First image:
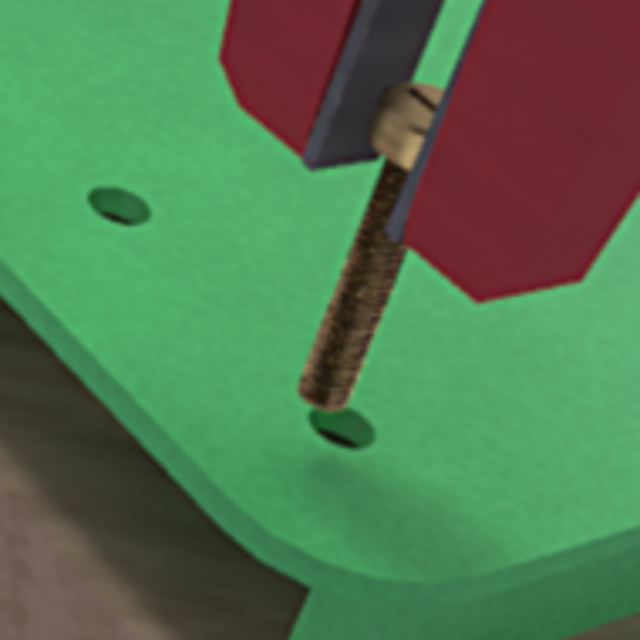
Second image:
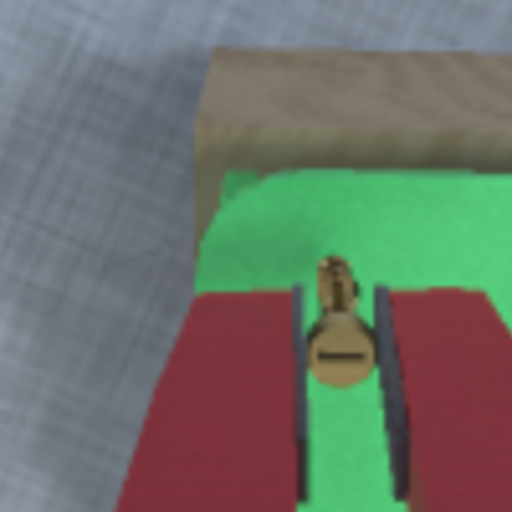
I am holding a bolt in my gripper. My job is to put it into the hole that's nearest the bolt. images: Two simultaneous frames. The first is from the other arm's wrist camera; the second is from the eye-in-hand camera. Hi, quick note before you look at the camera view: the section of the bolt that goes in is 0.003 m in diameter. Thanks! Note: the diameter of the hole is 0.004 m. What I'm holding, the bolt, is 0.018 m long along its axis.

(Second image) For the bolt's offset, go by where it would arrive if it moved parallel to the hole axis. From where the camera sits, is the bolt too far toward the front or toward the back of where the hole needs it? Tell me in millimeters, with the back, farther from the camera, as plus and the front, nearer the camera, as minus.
-3.6 mm
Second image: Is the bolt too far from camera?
No
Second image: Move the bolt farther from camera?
Yes
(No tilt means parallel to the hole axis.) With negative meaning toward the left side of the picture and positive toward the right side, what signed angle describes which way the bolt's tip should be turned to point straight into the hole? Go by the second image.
+2°
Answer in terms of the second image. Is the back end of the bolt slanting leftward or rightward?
It slants rightward.
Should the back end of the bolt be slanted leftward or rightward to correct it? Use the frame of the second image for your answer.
It should be slanted leftward.
